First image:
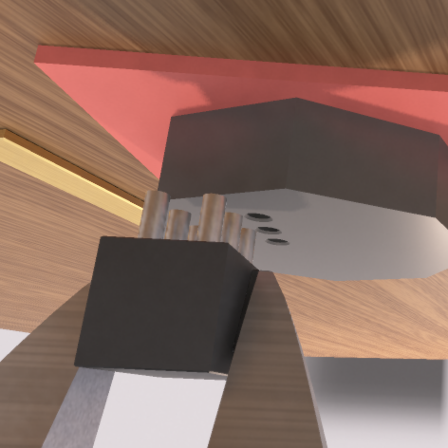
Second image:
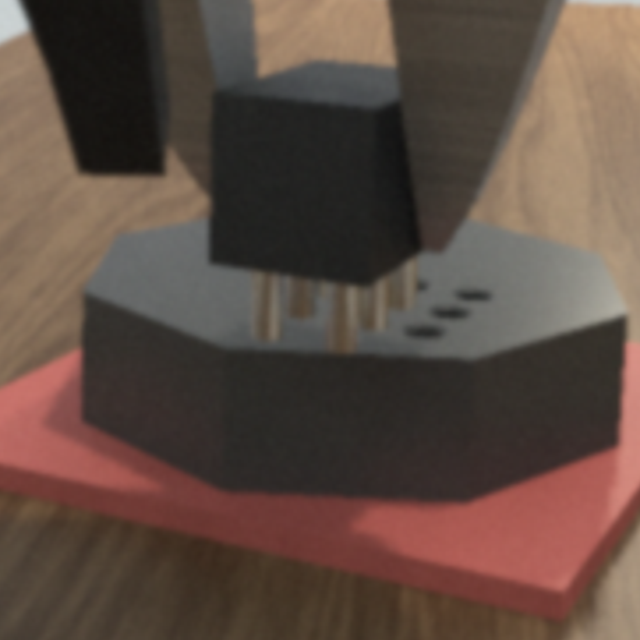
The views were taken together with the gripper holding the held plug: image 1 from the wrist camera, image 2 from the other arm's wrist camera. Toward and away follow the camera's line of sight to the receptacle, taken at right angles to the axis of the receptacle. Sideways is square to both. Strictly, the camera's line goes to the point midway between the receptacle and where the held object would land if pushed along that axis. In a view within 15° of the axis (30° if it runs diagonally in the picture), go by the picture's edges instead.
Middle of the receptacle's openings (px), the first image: (247, 229)
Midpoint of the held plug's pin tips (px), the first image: (206, 214)
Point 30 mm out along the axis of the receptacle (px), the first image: (233, 331)
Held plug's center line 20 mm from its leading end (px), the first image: (193, 298)
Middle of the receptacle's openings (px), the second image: (416, 307)
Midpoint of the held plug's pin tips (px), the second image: (335, 320)
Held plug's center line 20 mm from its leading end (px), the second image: (340, 192)
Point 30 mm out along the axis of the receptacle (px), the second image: (423, 135)
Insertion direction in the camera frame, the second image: [-0.03, 0.98, 0.19]
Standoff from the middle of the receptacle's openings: 6.8 mm
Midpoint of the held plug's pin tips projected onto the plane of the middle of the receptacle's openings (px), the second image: (334, 363)
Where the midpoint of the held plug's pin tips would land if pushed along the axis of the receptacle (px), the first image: (210, 186)

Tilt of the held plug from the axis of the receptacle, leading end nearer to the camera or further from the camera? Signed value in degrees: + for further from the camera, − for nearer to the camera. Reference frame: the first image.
0

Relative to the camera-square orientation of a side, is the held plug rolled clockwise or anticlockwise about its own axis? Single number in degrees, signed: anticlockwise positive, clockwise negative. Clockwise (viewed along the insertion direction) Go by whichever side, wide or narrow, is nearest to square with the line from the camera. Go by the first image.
22

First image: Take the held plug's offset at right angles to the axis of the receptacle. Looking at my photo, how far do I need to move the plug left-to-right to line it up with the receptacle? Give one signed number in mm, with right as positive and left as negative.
+10.5 mm

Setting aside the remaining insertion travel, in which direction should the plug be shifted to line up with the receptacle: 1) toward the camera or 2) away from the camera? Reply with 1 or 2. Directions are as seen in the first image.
2
